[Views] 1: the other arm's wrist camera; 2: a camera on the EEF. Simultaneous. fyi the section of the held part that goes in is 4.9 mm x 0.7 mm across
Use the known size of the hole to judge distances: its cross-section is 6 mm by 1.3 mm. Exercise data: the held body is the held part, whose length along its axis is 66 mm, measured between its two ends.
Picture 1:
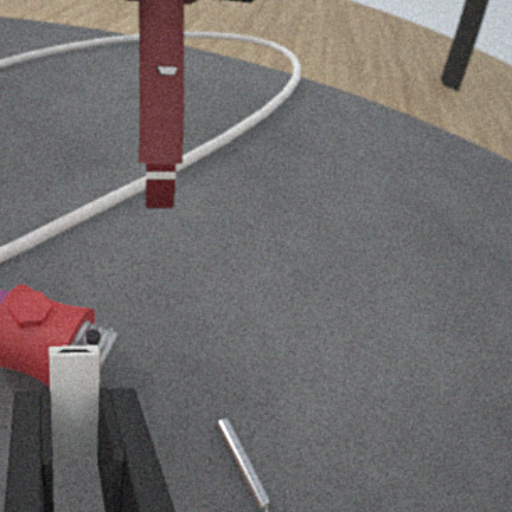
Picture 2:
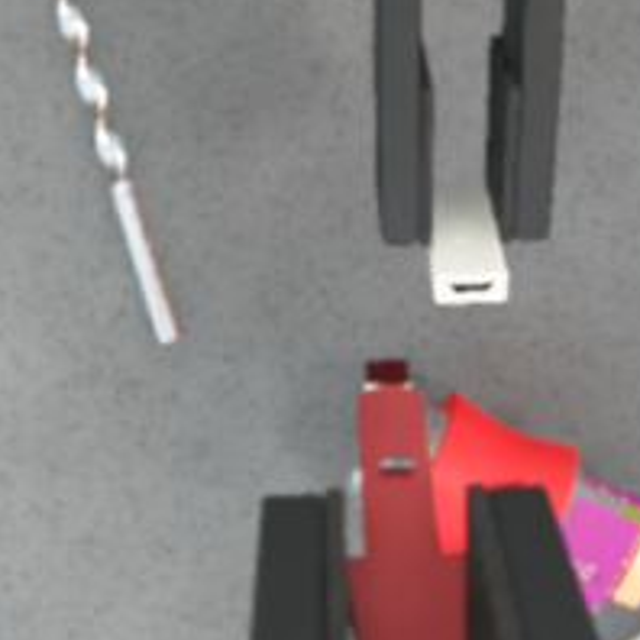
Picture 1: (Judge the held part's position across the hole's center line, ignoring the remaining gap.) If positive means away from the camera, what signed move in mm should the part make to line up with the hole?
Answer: +9.5 mm
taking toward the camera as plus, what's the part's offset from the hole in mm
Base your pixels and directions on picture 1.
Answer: +9.5 mm
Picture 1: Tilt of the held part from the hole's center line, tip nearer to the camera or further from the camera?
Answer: further
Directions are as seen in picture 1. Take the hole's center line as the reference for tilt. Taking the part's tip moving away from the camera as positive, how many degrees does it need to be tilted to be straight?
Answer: -4°
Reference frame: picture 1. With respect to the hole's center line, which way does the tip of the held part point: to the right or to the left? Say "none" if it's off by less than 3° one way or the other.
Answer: none
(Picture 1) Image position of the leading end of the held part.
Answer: x=159, y=208
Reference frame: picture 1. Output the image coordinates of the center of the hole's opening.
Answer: x=74, y=350
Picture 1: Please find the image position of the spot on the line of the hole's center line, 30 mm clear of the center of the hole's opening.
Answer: x=72, y=197
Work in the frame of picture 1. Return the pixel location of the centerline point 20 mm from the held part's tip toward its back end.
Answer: x=161, y=84
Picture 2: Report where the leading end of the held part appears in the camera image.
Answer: x=386, y=361
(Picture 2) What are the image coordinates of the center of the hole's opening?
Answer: x=471, y=287
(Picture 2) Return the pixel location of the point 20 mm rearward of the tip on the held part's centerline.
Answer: x=396, y=477
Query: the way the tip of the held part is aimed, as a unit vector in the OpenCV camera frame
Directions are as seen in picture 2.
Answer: [-0.01, -0.51, 0.86]
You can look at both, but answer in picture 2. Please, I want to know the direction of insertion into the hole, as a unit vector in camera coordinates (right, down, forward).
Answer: [-0.01, -0.57, 0.82]
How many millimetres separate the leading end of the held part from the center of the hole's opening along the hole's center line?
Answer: 29.5 mm
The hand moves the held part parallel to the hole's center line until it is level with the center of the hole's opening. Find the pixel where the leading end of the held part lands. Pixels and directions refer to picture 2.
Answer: x=373, y=220
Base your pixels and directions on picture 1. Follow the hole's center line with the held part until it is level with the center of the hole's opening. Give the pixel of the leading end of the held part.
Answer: x=152, y=373
